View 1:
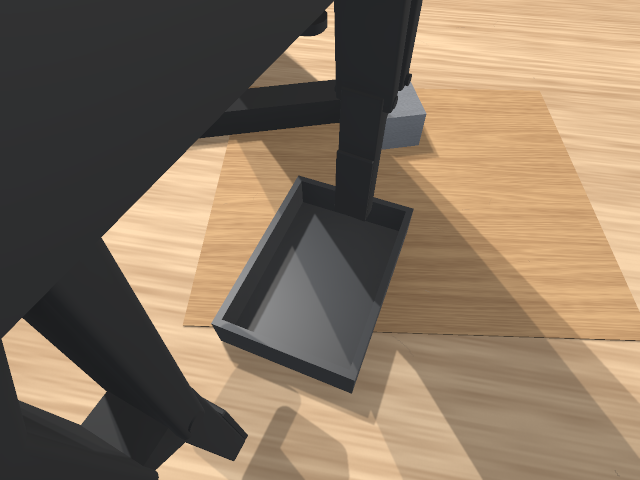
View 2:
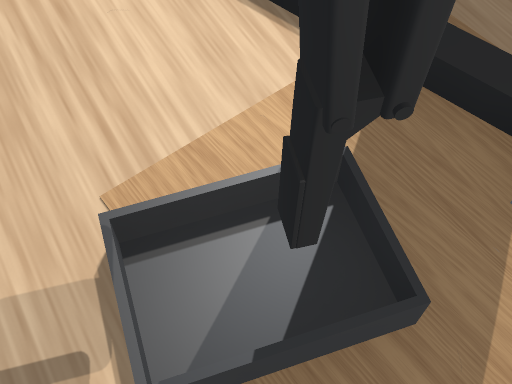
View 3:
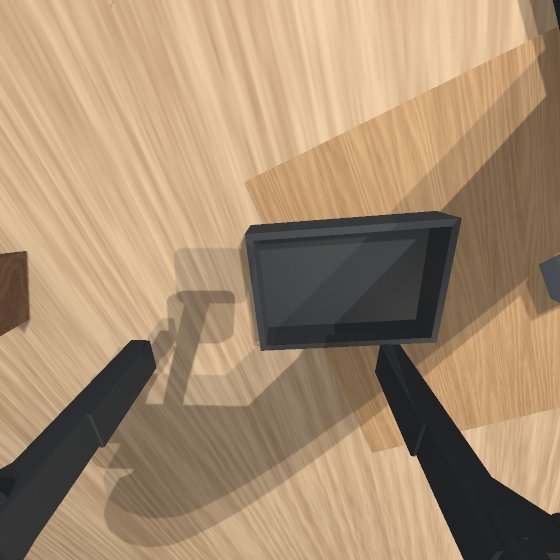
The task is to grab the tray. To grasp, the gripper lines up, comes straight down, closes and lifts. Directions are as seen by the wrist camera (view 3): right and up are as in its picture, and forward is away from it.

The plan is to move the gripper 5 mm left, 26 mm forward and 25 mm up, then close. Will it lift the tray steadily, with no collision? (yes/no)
no

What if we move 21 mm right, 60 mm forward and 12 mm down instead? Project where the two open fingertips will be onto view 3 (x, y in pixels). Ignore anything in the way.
[225, 345] and [373, 348]

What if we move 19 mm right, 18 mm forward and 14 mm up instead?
[205, 319] and [399, 321]

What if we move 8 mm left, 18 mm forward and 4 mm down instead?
[156, 352] and [349, 356]

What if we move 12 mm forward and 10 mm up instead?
[165, 328] and [368, 332]
